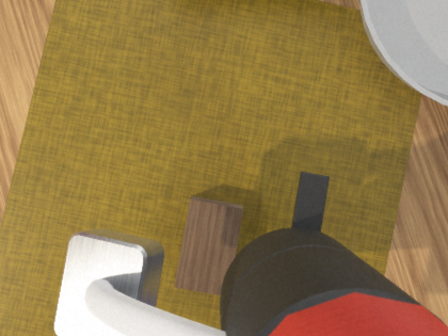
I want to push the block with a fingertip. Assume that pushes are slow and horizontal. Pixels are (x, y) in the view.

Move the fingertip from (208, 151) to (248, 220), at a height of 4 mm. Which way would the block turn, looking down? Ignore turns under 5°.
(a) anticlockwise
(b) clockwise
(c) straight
b
